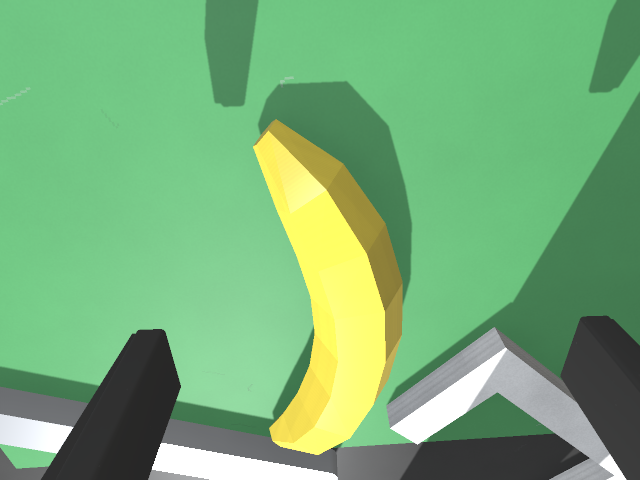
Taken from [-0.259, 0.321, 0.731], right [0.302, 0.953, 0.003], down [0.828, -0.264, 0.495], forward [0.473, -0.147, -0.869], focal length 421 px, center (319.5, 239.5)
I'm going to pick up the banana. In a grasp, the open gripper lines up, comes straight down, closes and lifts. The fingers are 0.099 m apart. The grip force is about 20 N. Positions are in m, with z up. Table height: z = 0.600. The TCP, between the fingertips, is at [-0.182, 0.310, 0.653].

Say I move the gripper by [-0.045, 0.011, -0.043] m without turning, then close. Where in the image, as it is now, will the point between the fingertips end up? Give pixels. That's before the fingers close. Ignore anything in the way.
[352, 124]

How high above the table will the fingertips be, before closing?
0.011 m

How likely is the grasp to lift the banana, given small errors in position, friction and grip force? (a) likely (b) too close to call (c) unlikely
c

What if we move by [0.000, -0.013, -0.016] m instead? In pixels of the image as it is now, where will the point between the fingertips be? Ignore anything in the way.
[321, 322]

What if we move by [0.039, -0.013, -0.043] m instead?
[350, 350]

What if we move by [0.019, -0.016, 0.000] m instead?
[330, 414]

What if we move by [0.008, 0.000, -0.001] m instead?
[377, 371]

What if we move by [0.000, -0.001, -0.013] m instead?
[361, 320]

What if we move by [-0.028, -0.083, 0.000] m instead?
[20, 349]

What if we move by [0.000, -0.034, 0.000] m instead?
[245, 382]
